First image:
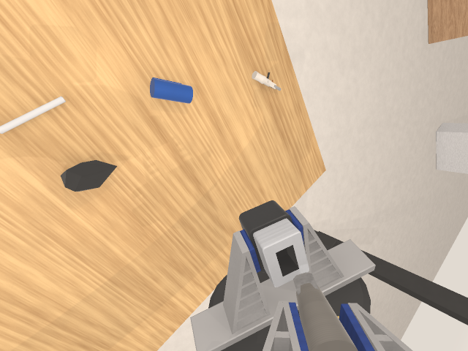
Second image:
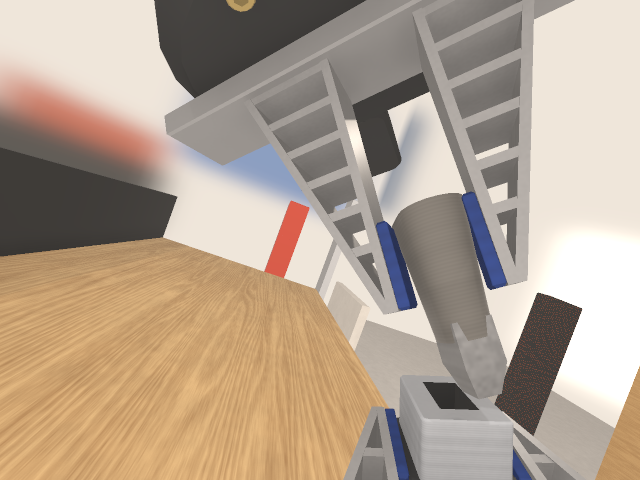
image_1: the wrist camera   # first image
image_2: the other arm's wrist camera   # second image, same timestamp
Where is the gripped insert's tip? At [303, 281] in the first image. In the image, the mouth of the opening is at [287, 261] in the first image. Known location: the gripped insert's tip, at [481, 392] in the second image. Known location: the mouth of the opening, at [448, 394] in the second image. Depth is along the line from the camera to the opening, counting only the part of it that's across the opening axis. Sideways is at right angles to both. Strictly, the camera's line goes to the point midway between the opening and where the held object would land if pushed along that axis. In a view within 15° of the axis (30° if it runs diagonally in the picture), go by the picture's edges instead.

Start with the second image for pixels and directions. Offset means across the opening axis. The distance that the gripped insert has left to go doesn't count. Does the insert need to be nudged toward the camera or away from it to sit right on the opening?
Away from it

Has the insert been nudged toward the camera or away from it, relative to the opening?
Toward it

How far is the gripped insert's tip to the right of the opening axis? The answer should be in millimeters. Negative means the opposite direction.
5.3

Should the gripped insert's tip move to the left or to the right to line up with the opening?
left

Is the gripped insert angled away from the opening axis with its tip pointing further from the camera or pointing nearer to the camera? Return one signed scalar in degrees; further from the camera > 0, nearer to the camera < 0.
-6.6

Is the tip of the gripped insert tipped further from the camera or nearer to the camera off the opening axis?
nearer

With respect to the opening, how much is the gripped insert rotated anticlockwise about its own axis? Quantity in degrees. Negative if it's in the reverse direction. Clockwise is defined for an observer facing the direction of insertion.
1.5

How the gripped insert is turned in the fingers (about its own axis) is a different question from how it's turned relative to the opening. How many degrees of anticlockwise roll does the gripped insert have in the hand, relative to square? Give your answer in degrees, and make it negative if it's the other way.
21.0

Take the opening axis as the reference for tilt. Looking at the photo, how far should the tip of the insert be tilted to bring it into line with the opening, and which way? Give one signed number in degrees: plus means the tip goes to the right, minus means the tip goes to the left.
-18.4°

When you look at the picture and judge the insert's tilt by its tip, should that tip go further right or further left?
The tip should go further left.

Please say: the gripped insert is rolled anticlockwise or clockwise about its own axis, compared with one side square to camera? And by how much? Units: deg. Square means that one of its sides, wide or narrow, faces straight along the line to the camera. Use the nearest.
anticlockwise, 19.8°
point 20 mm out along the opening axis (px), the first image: [321, 306]
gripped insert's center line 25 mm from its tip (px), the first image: [327, 344]
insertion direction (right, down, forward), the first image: [-0.29, -0.33, 0.90]
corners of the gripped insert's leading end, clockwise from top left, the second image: [463, 391], [483, 386], [501, 393], [478, 399]
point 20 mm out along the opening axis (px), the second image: [450, 288]
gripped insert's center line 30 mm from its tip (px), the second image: [427, 222]
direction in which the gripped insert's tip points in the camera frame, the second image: [0.22, 0.95, -0.23]
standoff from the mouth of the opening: 3.9 mm
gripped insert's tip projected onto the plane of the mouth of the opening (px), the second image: [480, 416]
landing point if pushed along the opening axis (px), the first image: [298, 273]
